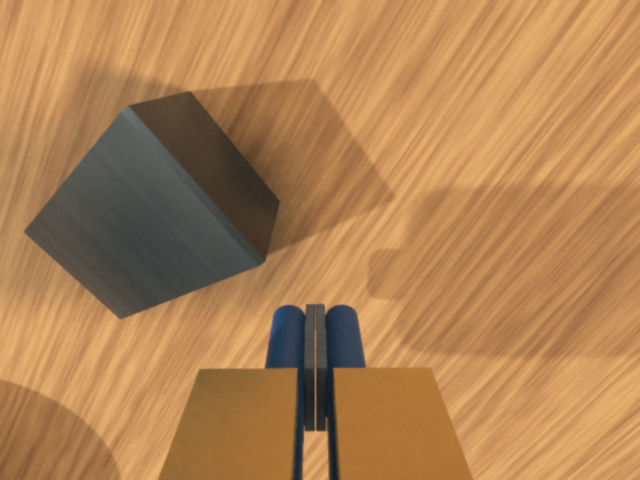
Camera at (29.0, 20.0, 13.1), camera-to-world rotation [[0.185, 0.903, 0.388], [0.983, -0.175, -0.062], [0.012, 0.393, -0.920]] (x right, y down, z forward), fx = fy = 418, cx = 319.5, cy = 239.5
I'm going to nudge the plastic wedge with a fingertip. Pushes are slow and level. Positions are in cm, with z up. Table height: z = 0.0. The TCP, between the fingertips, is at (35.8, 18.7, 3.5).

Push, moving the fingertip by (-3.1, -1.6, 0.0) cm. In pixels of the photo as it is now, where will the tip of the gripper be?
(230, 242)

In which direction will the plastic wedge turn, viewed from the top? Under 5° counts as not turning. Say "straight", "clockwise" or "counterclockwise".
counterclockwise
